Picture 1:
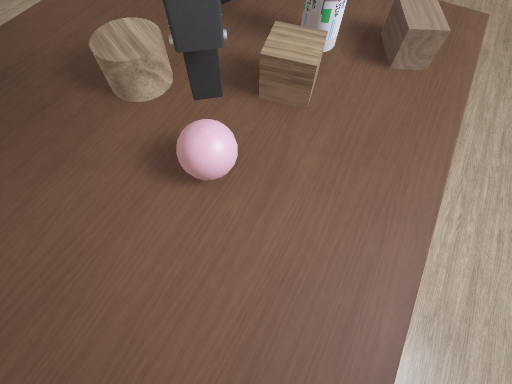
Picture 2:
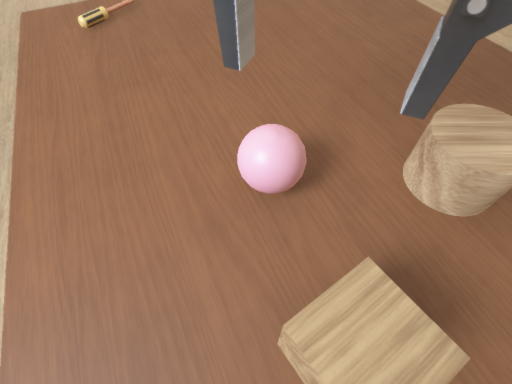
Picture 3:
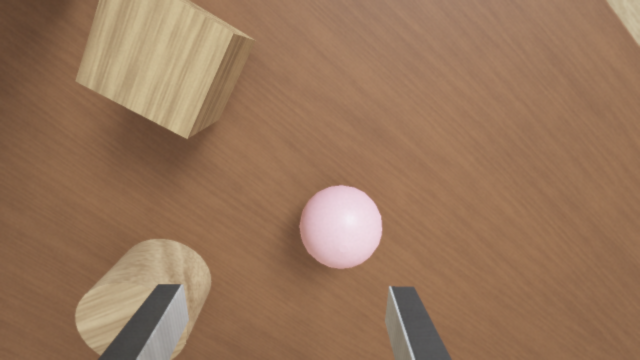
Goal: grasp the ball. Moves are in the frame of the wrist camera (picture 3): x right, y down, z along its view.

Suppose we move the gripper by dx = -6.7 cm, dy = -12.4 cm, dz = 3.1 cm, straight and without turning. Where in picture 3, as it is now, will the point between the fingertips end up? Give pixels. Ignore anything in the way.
(154, 21)

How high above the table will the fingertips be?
2.8 cm

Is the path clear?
No
